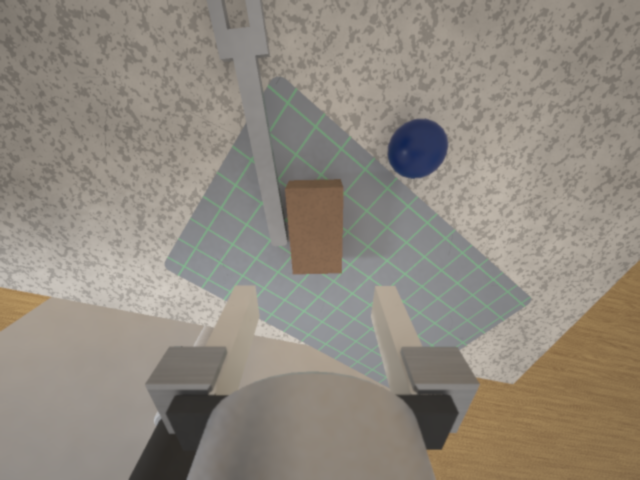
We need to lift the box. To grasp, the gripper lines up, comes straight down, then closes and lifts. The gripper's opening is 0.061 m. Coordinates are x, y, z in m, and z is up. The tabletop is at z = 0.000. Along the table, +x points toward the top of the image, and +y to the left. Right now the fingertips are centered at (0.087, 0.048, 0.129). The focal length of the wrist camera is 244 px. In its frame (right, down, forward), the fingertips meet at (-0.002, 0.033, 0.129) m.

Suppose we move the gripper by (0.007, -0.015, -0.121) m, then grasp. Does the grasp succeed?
No

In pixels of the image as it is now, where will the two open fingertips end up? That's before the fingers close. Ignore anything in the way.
(301, 210) and (364, 210)

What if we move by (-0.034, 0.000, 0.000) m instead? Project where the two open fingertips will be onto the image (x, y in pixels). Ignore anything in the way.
(264, 346) and (367, 346)

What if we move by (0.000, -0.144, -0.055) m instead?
(470, 249) and (552, 250)
